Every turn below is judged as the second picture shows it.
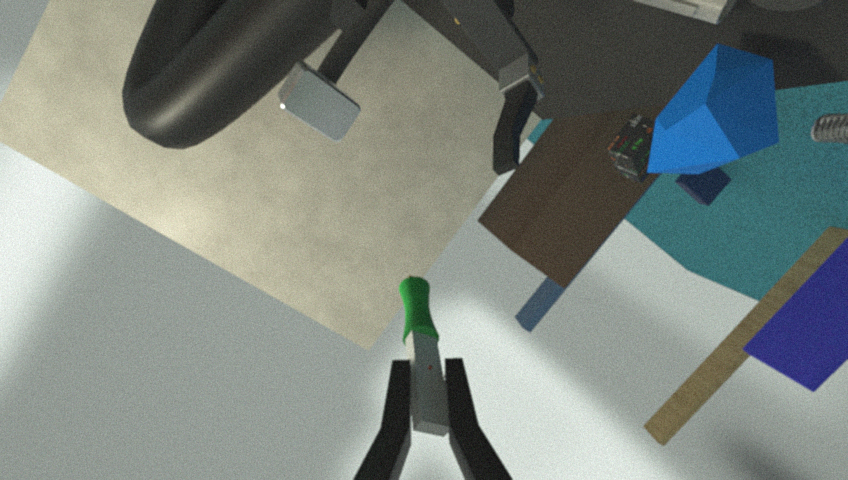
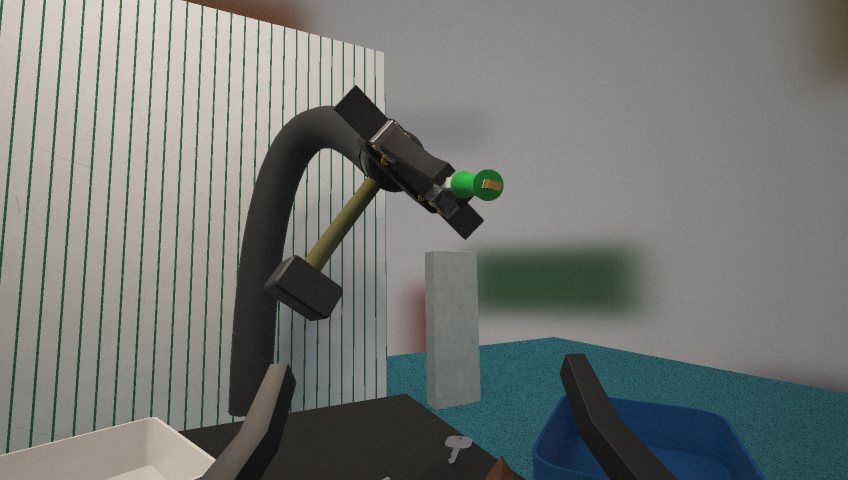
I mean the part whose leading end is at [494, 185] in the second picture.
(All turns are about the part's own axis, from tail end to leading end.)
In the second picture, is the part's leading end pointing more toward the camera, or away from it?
Toward
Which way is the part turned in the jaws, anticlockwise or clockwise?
Anticlockwise
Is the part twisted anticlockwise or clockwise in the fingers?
Anticlockwise
